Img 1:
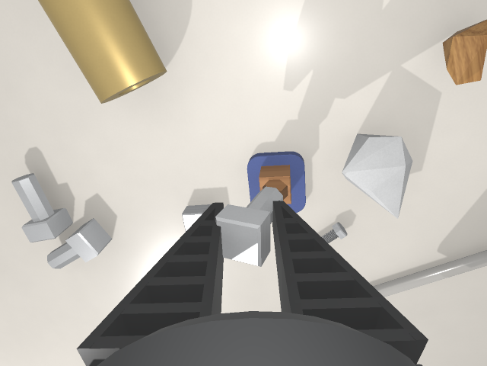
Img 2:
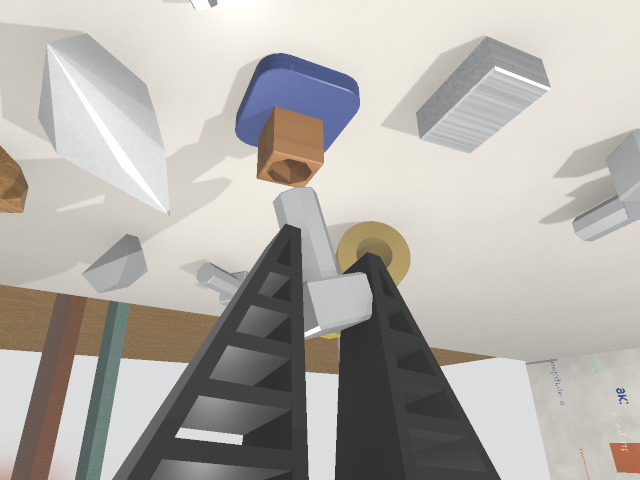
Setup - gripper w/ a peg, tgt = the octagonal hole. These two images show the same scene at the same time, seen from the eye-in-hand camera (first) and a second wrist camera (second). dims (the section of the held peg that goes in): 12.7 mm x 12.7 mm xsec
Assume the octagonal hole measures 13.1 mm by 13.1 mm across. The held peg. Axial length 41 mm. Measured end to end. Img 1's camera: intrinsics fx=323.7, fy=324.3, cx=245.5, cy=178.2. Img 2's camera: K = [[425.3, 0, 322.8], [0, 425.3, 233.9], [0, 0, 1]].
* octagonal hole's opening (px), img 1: (275, 191)
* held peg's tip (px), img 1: (271, 198)
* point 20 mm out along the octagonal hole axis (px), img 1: (273, 209)
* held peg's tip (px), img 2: (294, 196)
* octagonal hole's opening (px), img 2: (289, 172)
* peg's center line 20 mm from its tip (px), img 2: (311, 258)
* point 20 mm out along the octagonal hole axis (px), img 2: (288, 230)
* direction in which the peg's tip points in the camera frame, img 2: [-0.27, -0.92, 0.29]
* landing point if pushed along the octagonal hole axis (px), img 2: (294, 173)
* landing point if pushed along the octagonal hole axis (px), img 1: (272, 191)

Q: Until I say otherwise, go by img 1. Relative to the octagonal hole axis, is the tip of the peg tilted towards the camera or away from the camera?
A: towards

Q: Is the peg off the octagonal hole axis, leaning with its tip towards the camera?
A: yes

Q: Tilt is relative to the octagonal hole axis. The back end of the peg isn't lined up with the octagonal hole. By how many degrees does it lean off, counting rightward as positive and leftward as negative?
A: -16°

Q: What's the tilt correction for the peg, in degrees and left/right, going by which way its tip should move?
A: 16° left

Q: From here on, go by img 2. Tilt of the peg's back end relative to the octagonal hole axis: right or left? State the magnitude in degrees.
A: 15° right

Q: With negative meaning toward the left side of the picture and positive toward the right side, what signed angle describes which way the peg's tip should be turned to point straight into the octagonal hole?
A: +15°
